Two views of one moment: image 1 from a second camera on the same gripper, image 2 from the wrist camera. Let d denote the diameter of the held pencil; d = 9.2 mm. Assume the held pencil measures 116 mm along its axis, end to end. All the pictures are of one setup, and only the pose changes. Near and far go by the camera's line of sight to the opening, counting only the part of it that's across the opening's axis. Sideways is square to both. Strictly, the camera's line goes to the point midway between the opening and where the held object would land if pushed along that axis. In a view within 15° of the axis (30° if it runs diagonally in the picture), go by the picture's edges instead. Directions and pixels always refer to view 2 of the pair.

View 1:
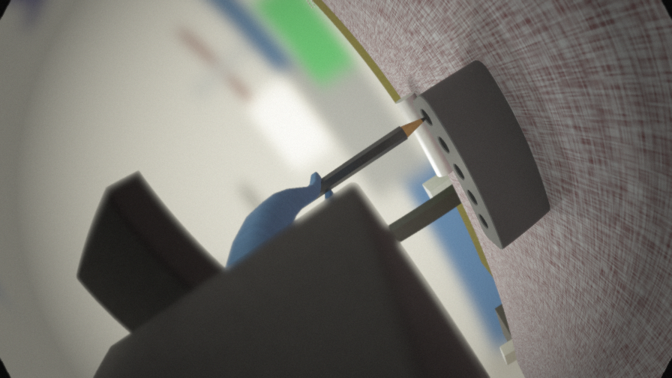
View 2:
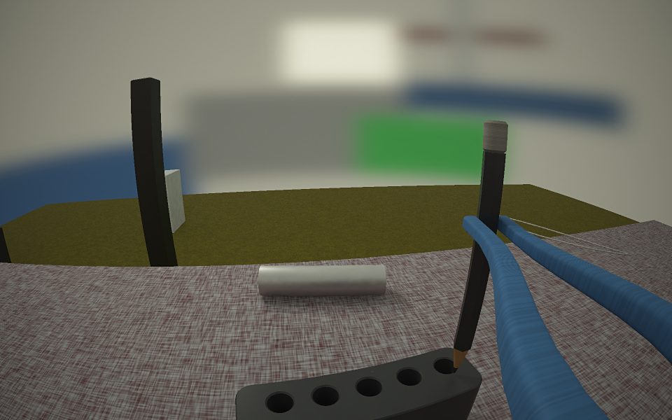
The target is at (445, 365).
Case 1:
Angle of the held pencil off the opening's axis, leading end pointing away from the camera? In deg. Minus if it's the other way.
0
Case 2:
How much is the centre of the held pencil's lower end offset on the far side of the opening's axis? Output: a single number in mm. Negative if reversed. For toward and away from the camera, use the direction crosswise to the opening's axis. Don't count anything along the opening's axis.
-5.6
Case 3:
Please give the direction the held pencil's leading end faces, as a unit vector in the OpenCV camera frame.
[0.00, 0.96, 0.27]

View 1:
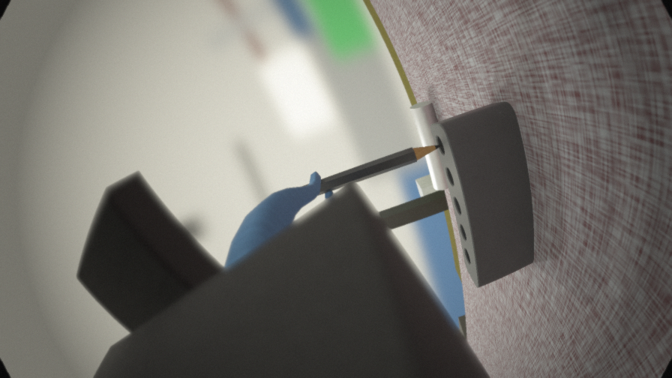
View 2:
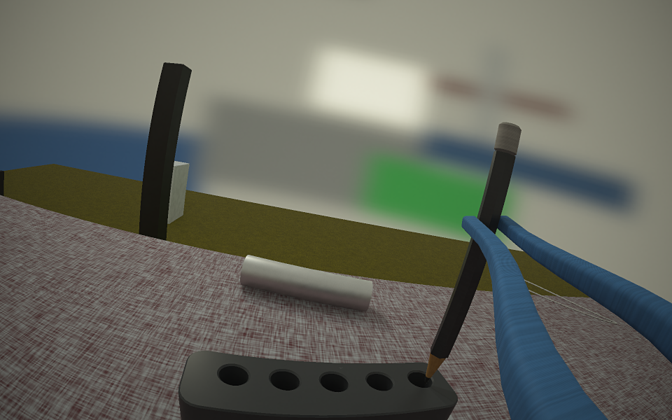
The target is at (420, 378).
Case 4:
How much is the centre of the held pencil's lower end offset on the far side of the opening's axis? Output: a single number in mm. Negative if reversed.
-2.4
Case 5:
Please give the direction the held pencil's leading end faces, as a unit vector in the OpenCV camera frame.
[-0.23, 0.96, 0.17]

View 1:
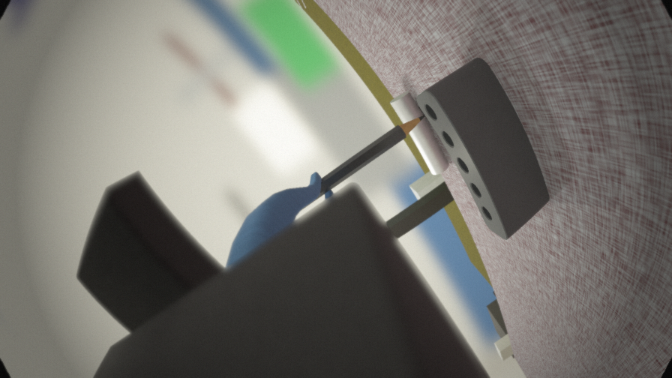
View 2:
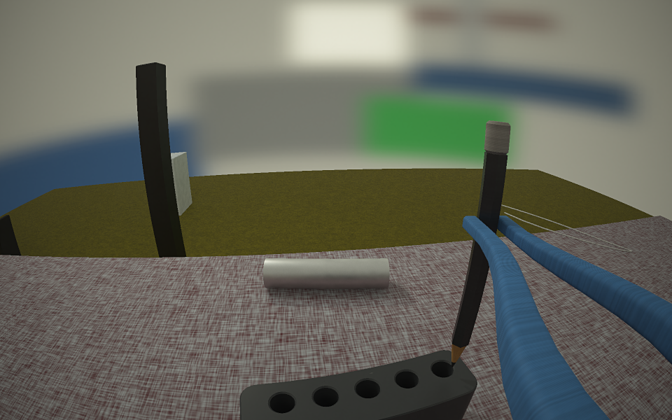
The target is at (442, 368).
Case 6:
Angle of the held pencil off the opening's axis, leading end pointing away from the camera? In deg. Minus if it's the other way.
0
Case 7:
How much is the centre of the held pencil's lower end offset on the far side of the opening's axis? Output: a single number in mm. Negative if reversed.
-3.8
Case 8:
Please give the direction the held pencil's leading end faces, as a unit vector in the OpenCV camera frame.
[0.00, 0.95, 0.32]

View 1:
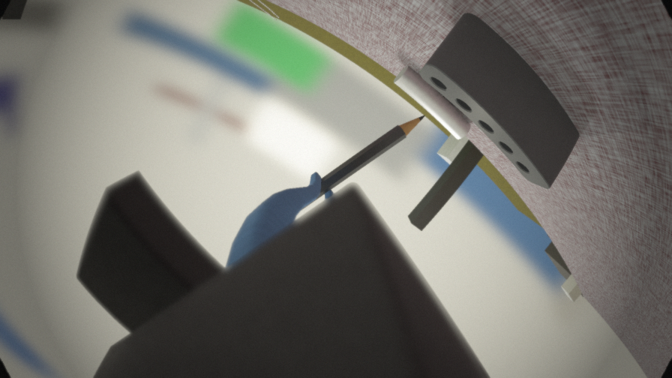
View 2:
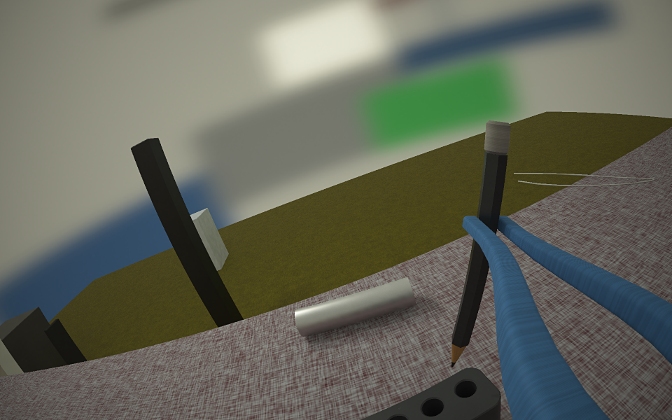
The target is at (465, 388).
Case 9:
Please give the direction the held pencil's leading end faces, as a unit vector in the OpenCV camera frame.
[0.00, 0.95, 0.32]

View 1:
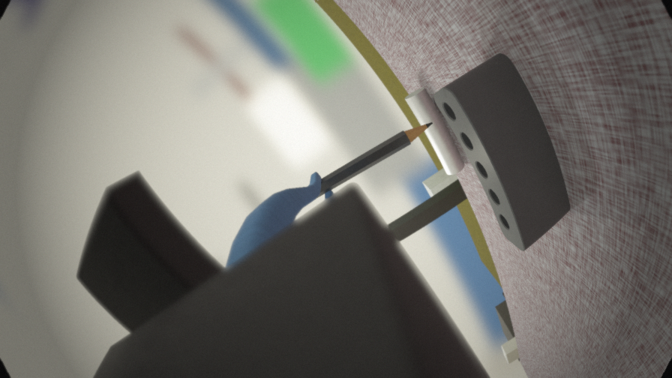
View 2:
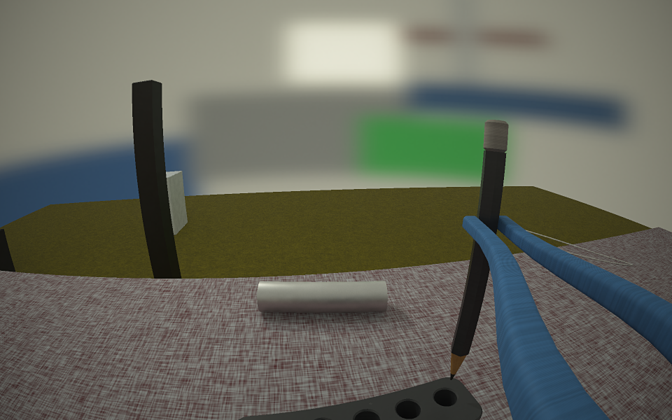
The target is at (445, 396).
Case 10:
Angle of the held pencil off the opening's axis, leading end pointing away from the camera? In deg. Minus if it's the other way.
-4
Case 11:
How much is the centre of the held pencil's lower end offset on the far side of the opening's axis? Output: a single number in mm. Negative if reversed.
0.0
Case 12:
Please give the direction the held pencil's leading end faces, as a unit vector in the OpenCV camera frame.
[-0.04, 0.98, 0.21]
